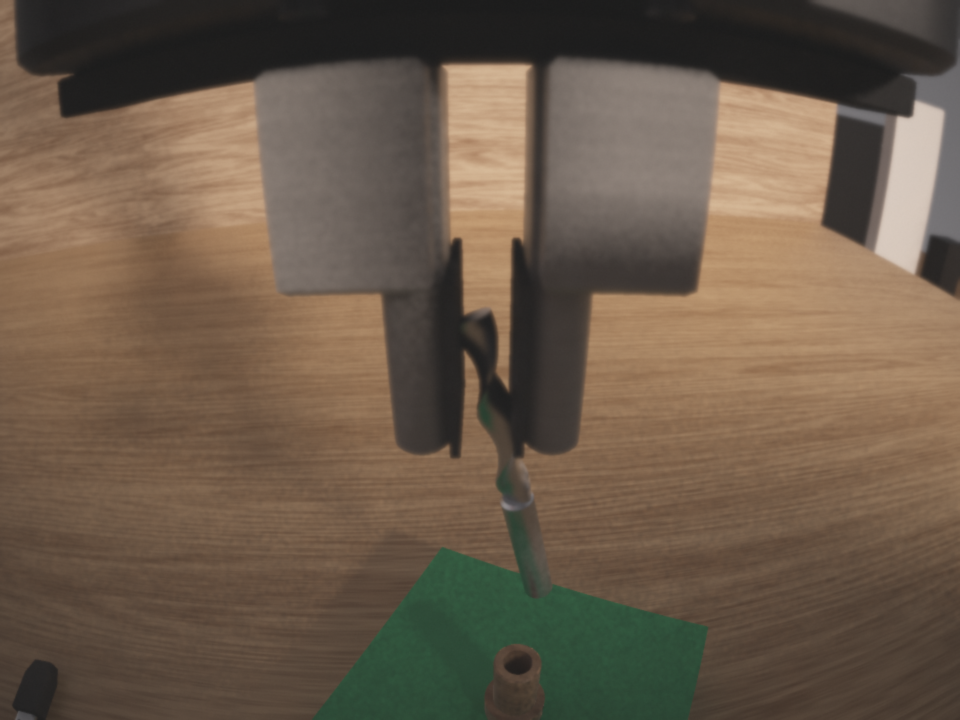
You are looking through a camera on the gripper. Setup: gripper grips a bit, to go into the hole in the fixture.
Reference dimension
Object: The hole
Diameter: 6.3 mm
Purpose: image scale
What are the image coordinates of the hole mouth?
(517, 662)
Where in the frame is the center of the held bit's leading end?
(538, 588)
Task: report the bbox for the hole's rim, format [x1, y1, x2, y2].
[502, 650, 532, 674]
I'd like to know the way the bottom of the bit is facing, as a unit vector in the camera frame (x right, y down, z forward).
[0.20, 0.83, 0.51]
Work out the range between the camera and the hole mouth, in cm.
12.2 cm
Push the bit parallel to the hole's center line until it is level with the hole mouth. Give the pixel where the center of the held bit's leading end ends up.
(535, 618)
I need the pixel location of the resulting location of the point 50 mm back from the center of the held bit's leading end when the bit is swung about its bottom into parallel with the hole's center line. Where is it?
(556, 386)
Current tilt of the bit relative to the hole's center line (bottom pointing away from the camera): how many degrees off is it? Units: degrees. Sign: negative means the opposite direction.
+5
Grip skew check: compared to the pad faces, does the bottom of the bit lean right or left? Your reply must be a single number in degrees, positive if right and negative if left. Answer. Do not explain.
+12
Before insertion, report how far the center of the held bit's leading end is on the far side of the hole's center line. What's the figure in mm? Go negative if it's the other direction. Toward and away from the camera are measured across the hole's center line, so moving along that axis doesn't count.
+12.2
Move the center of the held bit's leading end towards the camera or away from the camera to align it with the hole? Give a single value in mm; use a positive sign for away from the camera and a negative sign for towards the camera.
-12.2
